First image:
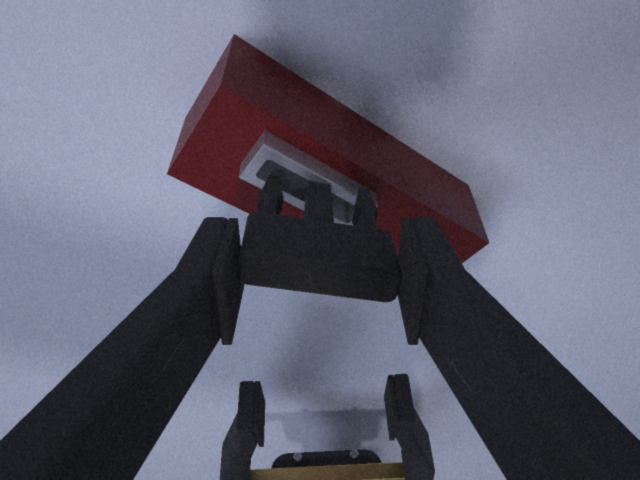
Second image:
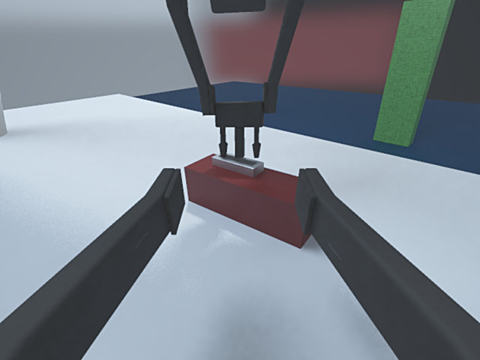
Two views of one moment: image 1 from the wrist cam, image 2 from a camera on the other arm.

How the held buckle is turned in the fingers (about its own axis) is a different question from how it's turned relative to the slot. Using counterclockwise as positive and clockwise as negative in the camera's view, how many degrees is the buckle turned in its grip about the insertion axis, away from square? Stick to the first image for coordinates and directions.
-10°
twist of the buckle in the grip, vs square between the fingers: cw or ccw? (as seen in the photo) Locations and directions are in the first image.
cw
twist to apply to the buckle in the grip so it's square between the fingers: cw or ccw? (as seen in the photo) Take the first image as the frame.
ccw
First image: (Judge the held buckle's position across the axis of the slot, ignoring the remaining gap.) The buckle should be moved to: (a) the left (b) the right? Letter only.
a
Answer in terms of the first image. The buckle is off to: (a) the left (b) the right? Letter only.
b
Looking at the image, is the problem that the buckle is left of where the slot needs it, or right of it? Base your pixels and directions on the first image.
It's right of it.
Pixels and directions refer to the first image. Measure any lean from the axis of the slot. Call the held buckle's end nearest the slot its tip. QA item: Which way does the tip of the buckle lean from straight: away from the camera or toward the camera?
The tip leans 12° away from the camera.
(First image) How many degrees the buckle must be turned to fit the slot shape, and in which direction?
25° clockwise
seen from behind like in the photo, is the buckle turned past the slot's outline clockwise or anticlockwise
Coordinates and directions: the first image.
anticlockwise
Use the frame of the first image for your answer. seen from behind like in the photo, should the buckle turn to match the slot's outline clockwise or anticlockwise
clockwise
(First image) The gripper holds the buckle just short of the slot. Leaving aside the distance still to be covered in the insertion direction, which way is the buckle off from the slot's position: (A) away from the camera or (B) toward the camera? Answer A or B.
B
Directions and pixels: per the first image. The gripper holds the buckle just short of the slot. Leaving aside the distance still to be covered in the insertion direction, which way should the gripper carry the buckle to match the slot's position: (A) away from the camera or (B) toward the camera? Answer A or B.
A
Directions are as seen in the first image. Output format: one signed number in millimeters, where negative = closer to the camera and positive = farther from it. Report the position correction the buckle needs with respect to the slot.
1.5
